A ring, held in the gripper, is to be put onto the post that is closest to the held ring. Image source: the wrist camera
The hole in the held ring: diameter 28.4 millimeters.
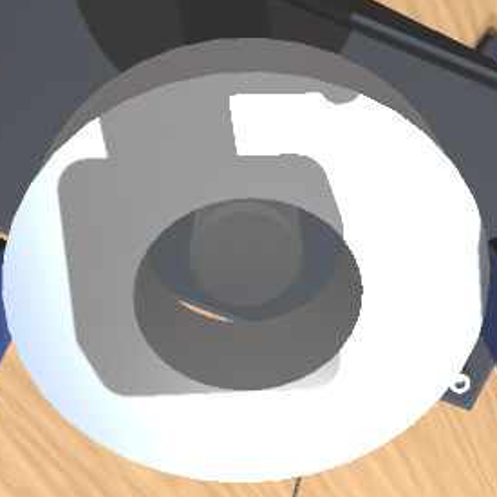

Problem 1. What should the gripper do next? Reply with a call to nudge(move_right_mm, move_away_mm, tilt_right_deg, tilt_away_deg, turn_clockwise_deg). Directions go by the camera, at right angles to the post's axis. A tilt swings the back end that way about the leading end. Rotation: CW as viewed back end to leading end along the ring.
nudge(0.1, 7.1, -2, -8, 0)
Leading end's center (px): (245, 239)
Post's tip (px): (246, 259)
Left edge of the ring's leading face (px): (32, 241)
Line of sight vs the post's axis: 28 degrees
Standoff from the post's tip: 0.0075 m
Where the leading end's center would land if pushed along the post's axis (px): (245, 216)
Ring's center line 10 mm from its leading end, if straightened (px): (245, 275)
